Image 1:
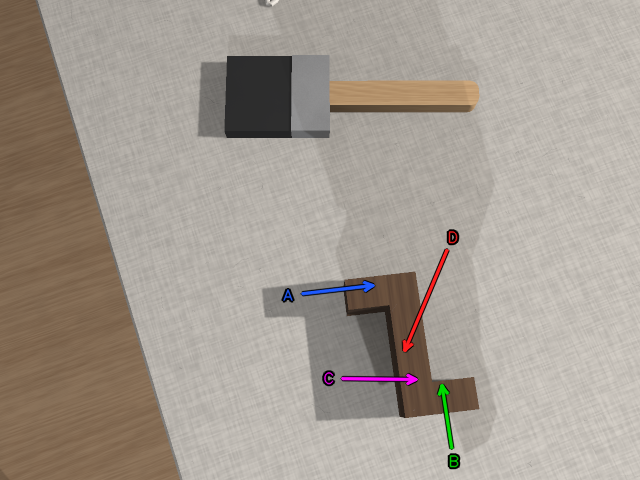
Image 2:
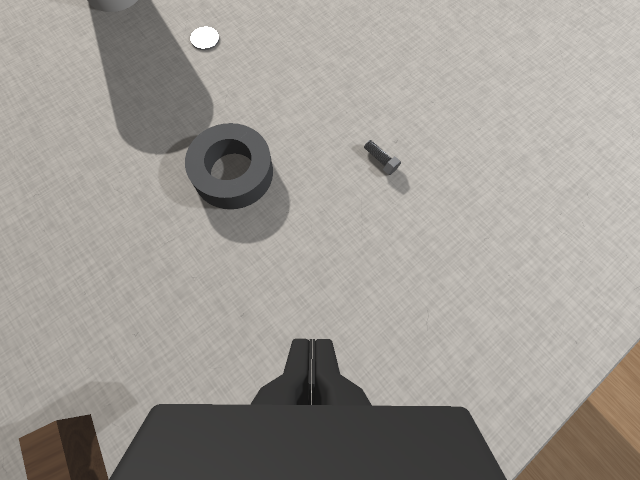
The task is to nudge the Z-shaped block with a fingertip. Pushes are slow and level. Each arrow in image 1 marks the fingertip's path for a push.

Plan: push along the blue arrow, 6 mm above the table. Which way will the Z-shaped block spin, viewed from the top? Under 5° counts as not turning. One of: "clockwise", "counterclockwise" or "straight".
clockwise
